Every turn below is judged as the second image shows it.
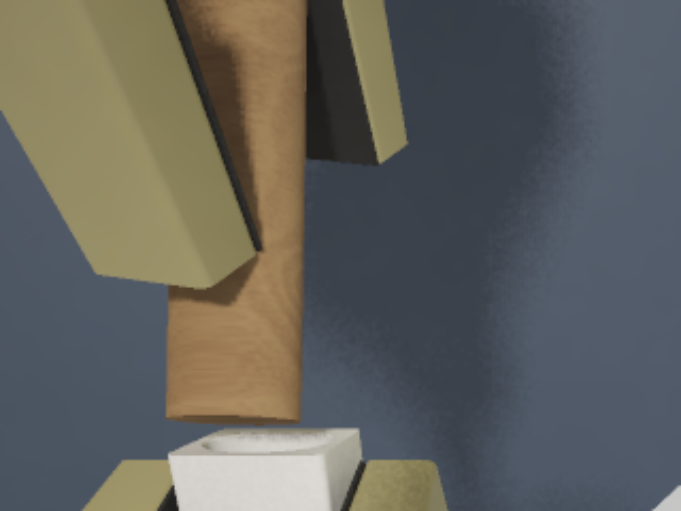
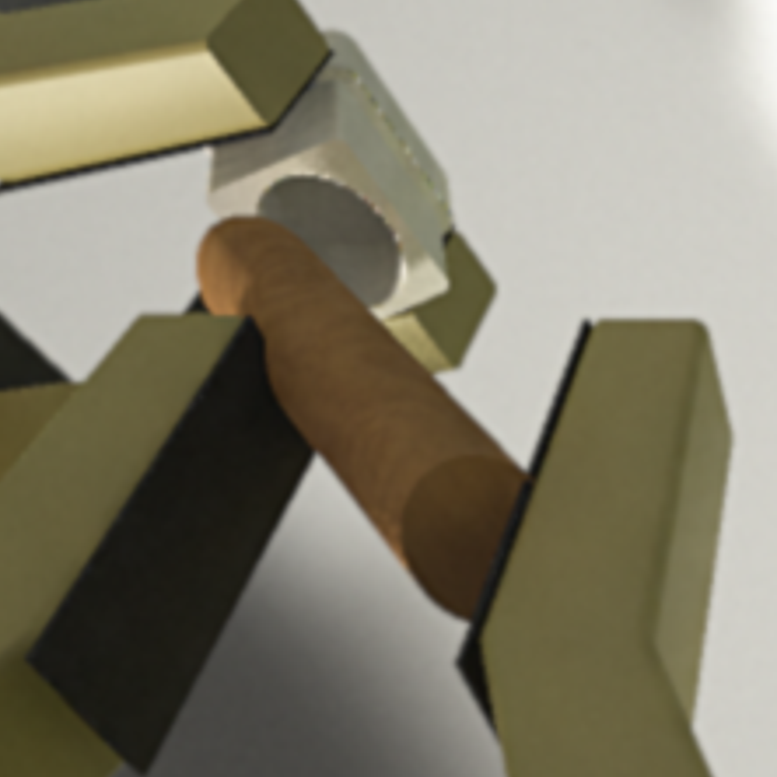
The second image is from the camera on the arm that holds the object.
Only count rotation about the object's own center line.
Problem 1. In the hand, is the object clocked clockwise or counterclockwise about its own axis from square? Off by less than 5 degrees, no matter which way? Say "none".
counterclockwise
